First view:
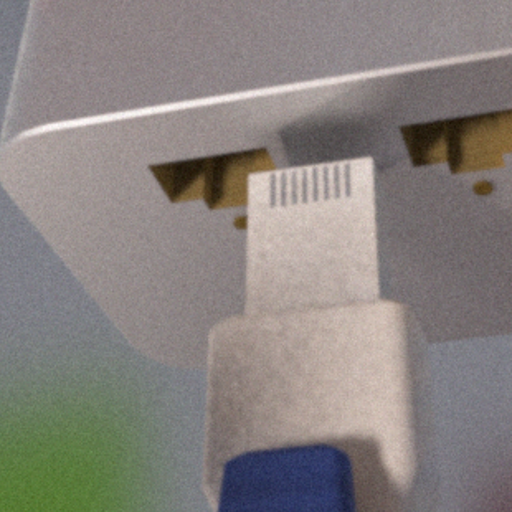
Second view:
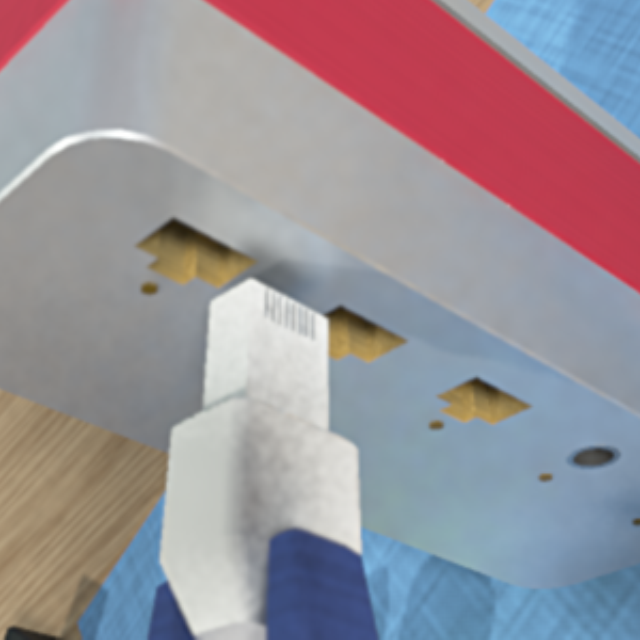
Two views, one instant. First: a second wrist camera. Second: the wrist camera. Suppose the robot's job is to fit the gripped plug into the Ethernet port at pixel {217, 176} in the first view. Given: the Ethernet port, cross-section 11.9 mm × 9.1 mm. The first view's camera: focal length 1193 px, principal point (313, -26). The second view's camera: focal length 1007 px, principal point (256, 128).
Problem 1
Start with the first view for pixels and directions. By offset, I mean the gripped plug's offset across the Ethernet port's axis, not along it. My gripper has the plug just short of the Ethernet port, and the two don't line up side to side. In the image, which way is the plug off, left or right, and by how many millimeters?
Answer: Right, 9.7 mm
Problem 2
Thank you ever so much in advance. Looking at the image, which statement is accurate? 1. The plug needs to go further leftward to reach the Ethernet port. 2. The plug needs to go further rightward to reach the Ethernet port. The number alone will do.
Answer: 1
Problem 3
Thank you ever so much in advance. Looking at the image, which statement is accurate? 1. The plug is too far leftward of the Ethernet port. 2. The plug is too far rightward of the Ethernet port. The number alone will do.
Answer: 2
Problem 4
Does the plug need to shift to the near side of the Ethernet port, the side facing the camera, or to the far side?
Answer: far
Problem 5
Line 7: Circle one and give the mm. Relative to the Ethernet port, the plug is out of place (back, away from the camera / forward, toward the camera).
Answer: Forward, toward the camera, 3.5 mm
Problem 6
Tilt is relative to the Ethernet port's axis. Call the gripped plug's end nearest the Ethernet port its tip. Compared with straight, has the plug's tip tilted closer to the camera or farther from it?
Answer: Closer to the camera.
